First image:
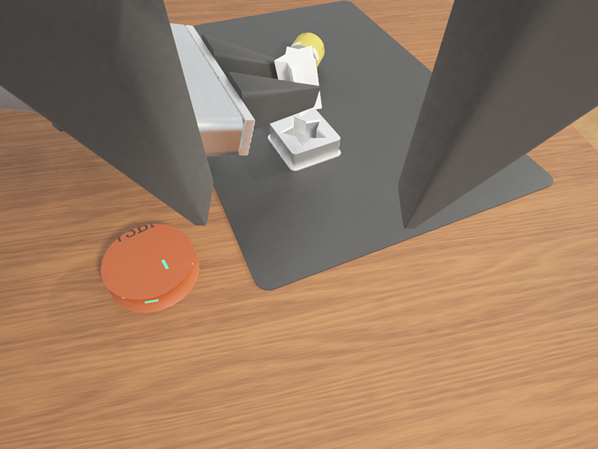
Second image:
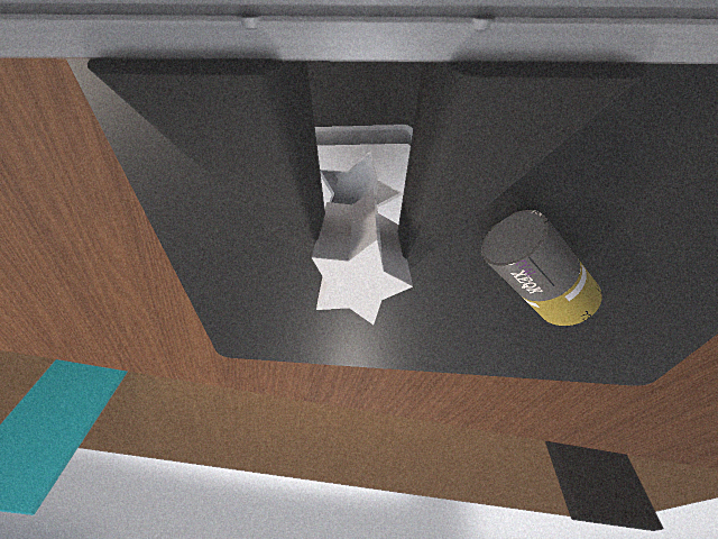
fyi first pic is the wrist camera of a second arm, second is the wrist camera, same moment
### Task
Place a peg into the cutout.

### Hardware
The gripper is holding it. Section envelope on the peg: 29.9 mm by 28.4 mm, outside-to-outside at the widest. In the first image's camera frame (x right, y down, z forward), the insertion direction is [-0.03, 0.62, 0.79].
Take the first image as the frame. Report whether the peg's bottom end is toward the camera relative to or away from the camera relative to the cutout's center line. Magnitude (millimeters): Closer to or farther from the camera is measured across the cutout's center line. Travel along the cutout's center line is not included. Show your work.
The first image: leading end at (304, 104), cutout at (304, 130)
The second image: leading end at (359, 224), cutout at (357, 194)
Let g be the gap along the axis, d the offset away from the first image's camera, and s the offset to the right in the first image
s ≈ -1.1 mm
In the first image it looks 19.8 mm out along the axis: 0.78 g + 0.62 d = 19.8
In the second image it looks 2.6 mm across the axis (right is positive): 0.94 d - 0.34 s = 2.6
Solving: g = 23.5 mm, d = 2.4 mm
Answer: Away, 2.4 mm
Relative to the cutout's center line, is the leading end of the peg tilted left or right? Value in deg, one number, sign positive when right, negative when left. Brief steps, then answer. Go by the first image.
Leading end at (304, 104)
30 mm back along its center line: (298, 70)
If it were straight, that would be at (305, 69)
The difference has a component of 7.3 px left
At about 1.36 px/mm, that's 7.3 / 1.36 = 5.4 mm
Its back end leans asin(5.4 / 30) = 10° that way, so its leading end points right
Answer: 10
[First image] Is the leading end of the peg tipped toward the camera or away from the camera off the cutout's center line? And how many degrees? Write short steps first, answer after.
Leading end at (304, 104)
30 mm back along its center line: (298, 70)
If it were straight, that would be at (305, 69)
The difference has a component of 0.8 px toward the camera
At about 0.74 px/mm, that's 0.8 / 0.74 = 1.1 mm
Its back end leans asin(1.1 / 30) = 2° that way, so its leading end points away from the camera
Answer: Away, 2°
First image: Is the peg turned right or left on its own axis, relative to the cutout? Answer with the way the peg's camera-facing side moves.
Left
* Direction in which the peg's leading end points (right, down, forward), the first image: [0.15, 0.59, 0.80]
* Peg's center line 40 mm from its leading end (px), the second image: (358, 283)
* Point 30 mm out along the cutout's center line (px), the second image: (351, 234)
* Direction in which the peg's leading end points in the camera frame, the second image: [0.02, -0.54, 0.84]
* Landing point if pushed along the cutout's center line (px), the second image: (363, 194)
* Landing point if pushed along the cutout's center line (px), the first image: (303, 128)
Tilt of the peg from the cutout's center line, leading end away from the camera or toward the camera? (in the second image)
Away
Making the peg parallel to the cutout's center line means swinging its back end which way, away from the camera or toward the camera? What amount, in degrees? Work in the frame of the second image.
Away, 10°
